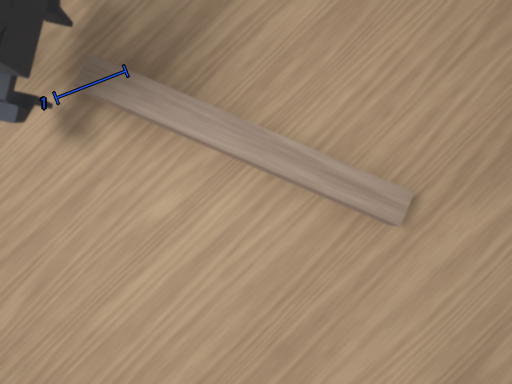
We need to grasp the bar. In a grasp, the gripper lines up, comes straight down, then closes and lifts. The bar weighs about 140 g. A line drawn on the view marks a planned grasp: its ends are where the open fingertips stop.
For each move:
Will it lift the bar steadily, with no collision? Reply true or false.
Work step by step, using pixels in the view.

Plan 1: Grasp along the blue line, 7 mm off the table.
Open fingertips: (56, 98) and (125, 71)
Way in: a finger hits the bar at (125, 72).
Answer: false
